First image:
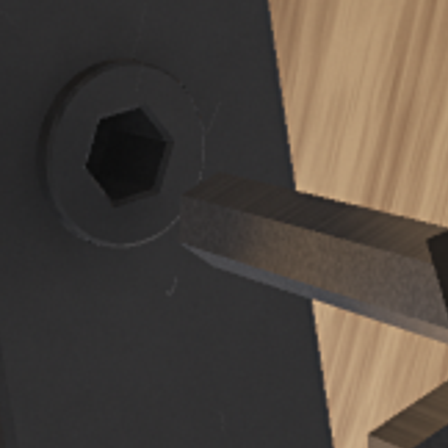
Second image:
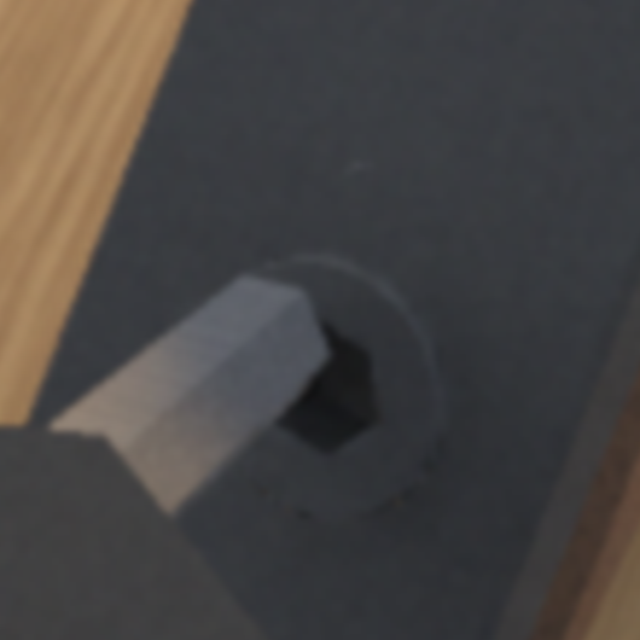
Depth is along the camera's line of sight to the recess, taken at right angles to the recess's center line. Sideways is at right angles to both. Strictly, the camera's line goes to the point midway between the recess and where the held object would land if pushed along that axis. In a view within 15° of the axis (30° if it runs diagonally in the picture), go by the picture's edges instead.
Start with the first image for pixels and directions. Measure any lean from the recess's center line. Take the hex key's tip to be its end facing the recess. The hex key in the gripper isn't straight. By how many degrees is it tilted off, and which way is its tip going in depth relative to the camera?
6°, tip away from the camera
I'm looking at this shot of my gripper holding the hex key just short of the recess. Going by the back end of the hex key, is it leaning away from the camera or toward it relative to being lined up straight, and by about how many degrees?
Toward the camera, 6°
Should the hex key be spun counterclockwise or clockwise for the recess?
Clockwise
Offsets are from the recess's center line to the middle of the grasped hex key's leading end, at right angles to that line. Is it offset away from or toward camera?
Away
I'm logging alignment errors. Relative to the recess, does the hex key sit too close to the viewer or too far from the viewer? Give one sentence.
It sits too far from the viewer.
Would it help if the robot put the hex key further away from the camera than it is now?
No
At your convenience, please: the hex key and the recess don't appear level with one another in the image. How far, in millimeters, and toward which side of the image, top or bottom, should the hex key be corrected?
Toward the top, 3.8 mm
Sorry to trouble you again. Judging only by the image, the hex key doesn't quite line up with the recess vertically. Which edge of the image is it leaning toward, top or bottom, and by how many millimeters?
Bottom, 3.8 mm
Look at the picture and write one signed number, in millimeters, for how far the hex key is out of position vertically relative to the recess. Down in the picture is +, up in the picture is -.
+3.8 mm
